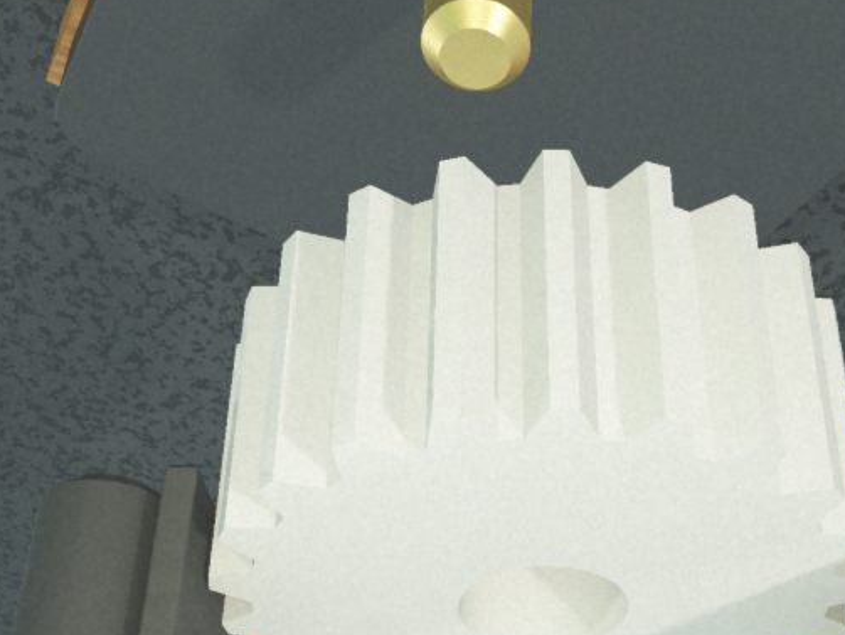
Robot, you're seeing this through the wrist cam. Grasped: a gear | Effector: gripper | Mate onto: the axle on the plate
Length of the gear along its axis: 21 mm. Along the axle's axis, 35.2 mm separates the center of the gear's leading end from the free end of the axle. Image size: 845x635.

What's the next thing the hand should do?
Tilt the gear's rear end 2.1° to the left, pivoting on its leading end. Shift the gear 7 mm to the left and 2 mm toward the viewer. Then slide it straight on.
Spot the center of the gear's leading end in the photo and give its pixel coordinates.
(538, 384)
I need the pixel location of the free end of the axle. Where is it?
(475, 59)
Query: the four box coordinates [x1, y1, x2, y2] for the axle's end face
[439, 28, 510, 88]
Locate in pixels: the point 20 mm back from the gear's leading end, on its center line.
(543, 600)
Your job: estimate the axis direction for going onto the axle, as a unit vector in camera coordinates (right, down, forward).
[0.02, -0.89, 0.46]
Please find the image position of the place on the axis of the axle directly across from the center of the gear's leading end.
(455, 364)
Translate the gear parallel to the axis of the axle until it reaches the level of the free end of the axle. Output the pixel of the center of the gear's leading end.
(546, 82)
